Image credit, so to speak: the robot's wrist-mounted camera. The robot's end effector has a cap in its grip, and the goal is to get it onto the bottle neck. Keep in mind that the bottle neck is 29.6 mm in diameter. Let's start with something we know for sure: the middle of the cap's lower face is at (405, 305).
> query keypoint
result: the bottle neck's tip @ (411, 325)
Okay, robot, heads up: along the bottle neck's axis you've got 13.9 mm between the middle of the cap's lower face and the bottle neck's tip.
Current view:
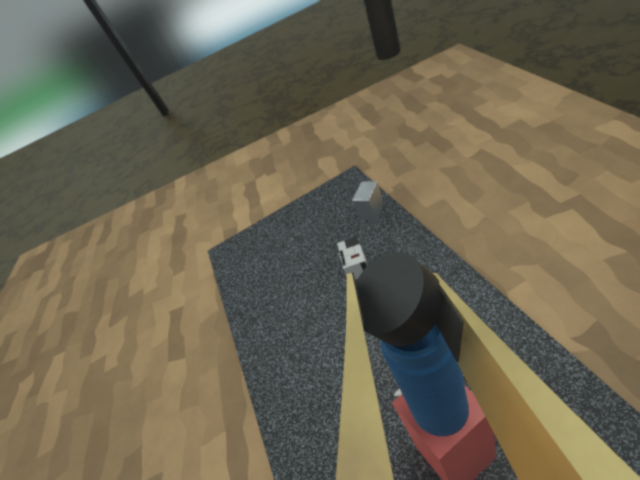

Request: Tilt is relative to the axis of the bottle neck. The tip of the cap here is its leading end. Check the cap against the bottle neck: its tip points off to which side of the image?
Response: Right
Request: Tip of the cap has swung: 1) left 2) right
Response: 2
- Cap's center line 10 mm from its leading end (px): (390, 295)
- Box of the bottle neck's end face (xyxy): [379, 298, 445, 356]
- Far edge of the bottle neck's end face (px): (402, 299)
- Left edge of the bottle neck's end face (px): (379, 335)
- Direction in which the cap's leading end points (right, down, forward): [0.69, 0.48, 0.55]
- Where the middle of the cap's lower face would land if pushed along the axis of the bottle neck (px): (411, 323)
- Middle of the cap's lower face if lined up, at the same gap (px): (405, 307)
